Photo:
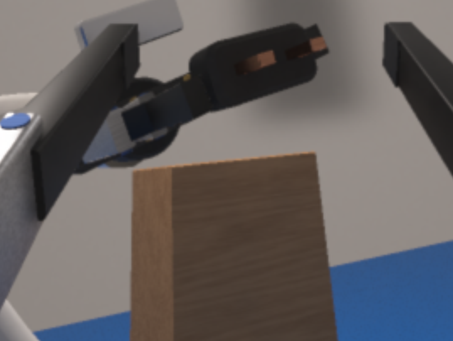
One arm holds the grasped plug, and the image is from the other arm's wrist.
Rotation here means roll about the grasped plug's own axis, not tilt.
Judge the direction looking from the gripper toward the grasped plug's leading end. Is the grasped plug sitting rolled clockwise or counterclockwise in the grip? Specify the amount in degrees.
Counterclockwise, 7.2 degrees
